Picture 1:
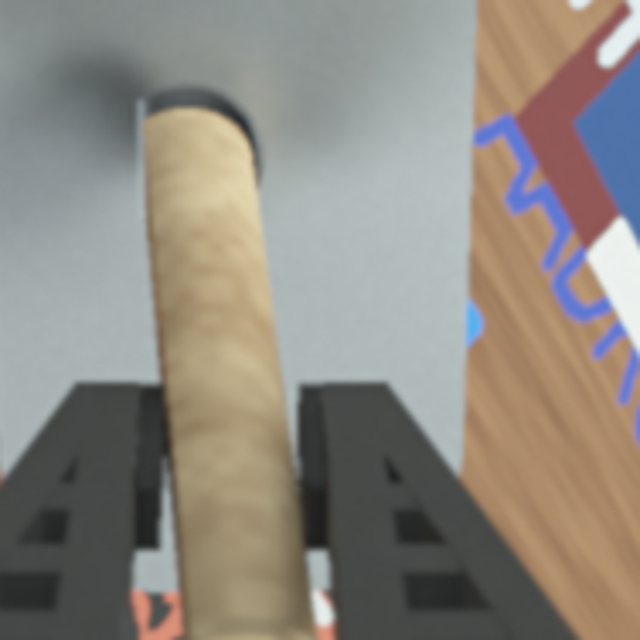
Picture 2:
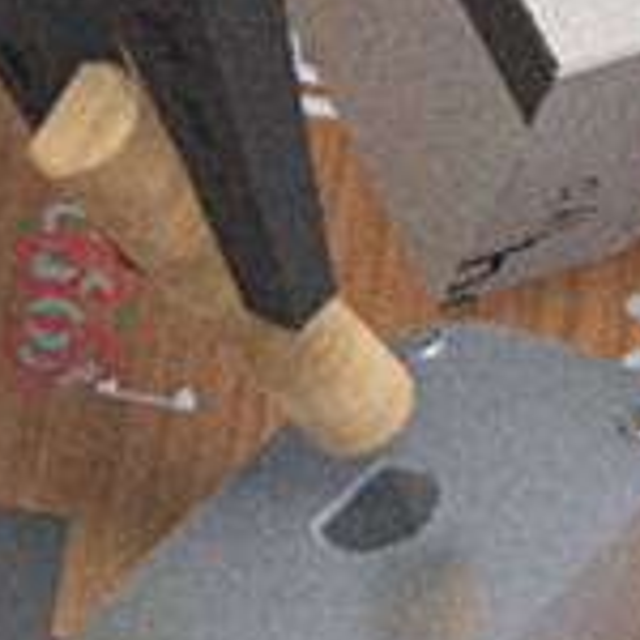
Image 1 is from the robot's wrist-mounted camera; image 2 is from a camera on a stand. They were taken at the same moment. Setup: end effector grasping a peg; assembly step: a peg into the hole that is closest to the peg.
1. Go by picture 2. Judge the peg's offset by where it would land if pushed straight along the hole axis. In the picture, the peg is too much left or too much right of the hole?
Too much right
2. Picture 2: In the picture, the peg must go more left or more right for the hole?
More left
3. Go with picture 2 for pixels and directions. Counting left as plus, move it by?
1.9 mm
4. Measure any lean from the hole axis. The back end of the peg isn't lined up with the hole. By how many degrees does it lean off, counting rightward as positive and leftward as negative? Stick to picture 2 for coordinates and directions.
-14°
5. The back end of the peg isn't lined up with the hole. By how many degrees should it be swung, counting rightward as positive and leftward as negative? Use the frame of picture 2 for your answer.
+14°
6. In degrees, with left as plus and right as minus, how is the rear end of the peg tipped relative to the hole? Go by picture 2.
+14°
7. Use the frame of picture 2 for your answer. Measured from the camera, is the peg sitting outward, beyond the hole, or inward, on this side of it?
Outward
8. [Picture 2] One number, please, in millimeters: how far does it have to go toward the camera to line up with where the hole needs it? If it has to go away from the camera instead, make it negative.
+1.5 mm
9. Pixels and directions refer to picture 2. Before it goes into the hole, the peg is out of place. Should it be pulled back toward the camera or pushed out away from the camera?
Pulled back
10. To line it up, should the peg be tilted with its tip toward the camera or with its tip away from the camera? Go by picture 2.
Tilt it 15° with its tip toward the camera.
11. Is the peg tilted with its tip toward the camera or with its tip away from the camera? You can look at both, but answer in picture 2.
It's tilted 15° with its tip away from the camera.
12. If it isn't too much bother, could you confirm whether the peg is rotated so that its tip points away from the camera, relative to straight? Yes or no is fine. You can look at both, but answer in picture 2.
Yes
